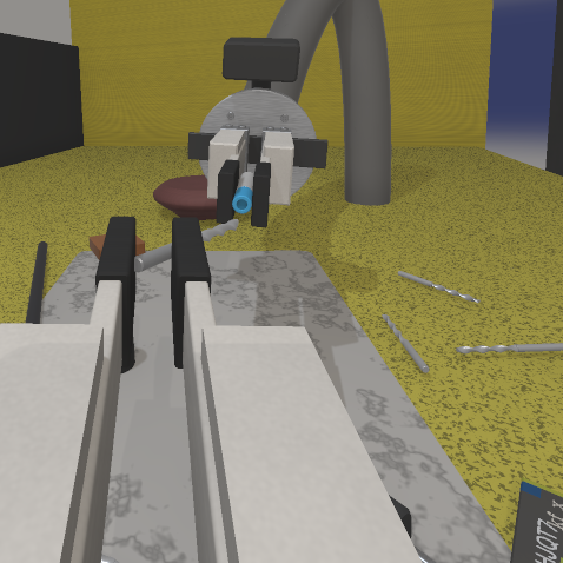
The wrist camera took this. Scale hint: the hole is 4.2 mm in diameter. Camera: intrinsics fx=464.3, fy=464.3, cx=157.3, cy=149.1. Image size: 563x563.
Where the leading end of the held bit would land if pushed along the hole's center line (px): (241, 200)
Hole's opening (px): (241, 204)

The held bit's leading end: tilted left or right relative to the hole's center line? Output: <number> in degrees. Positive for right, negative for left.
20.7

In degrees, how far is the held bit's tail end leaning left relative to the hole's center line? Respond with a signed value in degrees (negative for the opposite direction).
20.7

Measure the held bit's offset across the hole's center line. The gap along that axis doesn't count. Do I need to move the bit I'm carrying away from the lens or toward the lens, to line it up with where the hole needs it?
I need to move it away from the lens.

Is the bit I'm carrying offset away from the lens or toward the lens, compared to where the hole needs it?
It's offset toward the lens.
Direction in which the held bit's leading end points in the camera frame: [0.55, -0.04, 0.83]
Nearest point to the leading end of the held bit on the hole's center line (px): (235, 229)

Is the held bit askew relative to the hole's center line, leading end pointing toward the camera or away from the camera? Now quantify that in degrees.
Away, 2.2°

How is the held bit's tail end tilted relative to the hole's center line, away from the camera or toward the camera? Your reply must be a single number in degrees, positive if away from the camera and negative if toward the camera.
-2.2
